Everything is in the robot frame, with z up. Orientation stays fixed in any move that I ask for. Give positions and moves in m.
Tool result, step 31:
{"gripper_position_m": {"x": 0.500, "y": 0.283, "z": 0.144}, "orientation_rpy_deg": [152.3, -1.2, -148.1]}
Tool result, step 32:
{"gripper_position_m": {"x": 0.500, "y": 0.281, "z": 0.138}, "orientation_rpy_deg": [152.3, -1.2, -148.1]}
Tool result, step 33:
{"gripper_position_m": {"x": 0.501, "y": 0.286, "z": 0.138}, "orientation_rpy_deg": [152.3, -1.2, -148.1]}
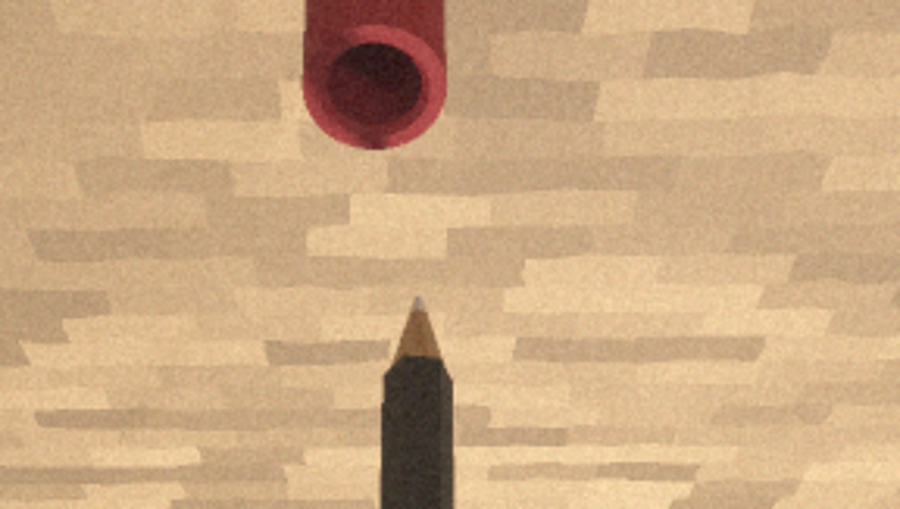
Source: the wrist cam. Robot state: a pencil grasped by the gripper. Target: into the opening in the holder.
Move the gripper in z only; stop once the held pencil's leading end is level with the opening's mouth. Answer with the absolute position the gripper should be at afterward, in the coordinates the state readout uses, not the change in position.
{"x": 0.501, "y": 0.286, "z": 0.122}
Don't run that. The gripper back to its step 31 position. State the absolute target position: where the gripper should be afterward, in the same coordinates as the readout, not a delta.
{"x": 0.500, "y": 0.283, "z": 0.144}
